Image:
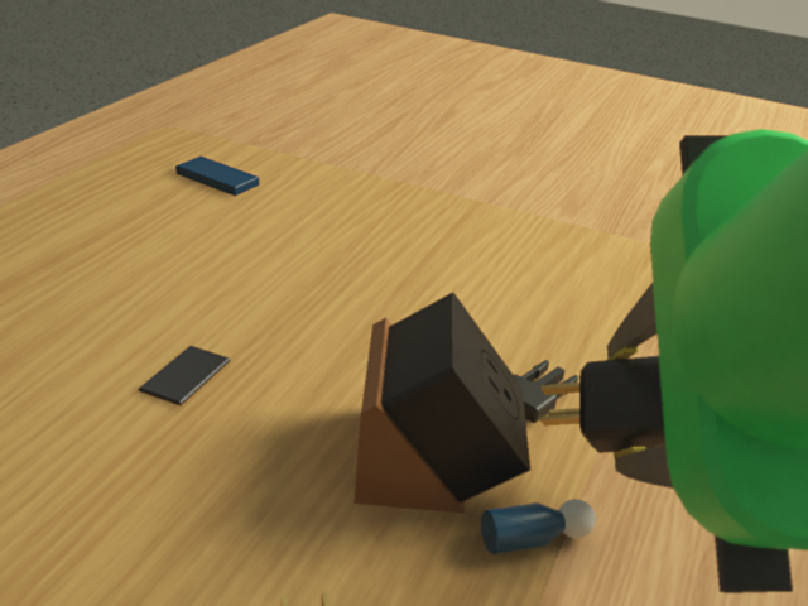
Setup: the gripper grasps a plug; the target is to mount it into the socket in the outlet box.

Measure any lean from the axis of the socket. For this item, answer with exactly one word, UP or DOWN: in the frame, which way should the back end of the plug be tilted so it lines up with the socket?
UP

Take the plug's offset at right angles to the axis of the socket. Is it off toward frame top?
No

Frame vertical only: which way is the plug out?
Toward the bottom

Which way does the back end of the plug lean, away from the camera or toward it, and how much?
Toward the camera, 4 degrees.

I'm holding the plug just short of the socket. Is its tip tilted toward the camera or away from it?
Away from the camera.

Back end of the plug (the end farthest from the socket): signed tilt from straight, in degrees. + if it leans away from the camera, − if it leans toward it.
-4°
